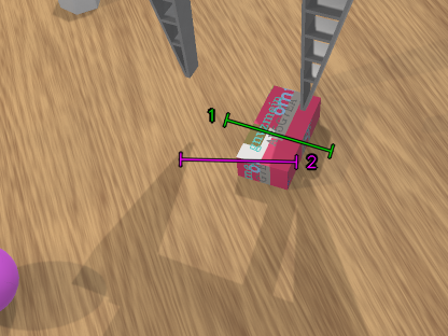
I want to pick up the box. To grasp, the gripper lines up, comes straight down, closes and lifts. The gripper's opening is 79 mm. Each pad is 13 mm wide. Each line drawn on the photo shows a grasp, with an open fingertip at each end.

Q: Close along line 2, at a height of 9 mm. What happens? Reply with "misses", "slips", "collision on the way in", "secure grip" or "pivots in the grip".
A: collision on the way in
